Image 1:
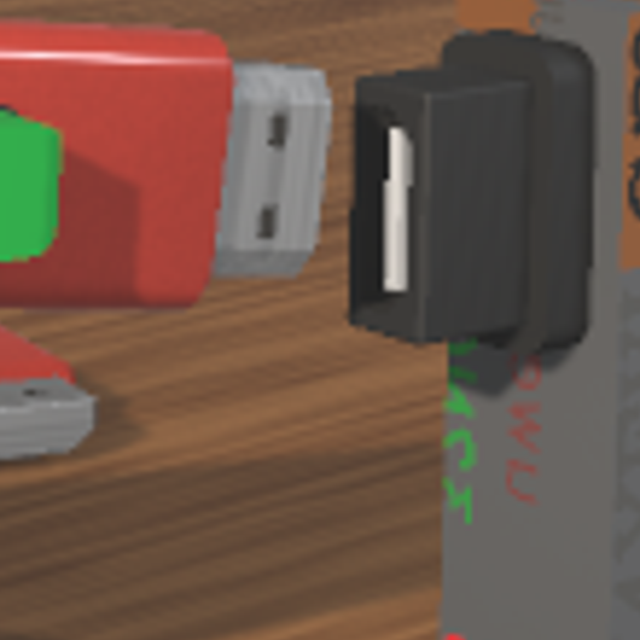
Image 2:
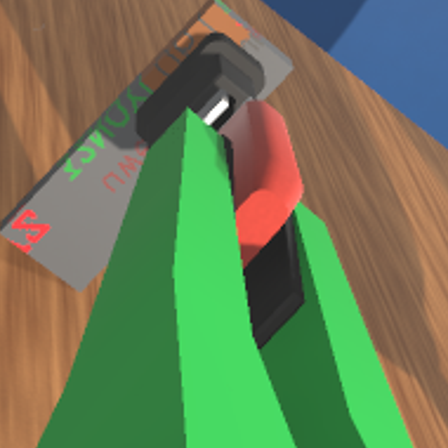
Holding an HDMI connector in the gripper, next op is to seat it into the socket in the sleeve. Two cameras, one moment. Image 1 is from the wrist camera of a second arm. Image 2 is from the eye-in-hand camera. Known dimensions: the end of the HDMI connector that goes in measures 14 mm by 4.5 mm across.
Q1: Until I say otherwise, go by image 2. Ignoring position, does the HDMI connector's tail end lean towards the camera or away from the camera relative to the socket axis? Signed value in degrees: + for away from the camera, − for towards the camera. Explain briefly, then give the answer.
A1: If it were straight, the HDMI connector would be seen about 24° from end-on
It's seen about 14° from end-on
Its tail end leans 24 - 14 = 10° towards the camera, so its tip points away from the camera
=> -10
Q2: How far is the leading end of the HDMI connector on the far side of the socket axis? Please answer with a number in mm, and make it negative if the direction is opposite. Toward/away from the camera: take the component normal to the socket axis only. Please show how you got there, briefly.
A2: Image 2: tip at (229, 139), socket at (202, 128)
Image 1: tip at (309, 171), socket at (385, 210)
Let g be the gap along the axis, d the offset away from image 2's camera, and s the offset to the right in image 2
s ≈ 4.1 mm
In image 2 it looks 2.0 mm out along the axis: 0.4 g + 0.91 d - 0.02 s = 2.0
In image 1 it looks 4.7 mm out along the axis: 0.77 g - 0.34 d - 0.54 s = 4.7
Solving: g = 8.4 mm, d = -1.4 mm
=> -1.4
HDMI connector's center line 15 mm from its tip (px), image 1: (118, 166)
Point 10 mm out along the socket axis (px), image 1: (273, 228)
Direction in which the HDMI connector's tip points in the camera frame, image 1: [0.81, 0.12, 0.58]
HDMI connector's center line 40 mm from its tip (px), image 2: (239, 218)
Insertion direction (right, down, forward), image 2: [-0.11, -0.28, 0.95]
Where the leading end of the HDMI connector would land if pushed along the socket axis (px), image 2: (227, 117)
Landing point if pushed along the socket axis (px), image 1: (402, 157)
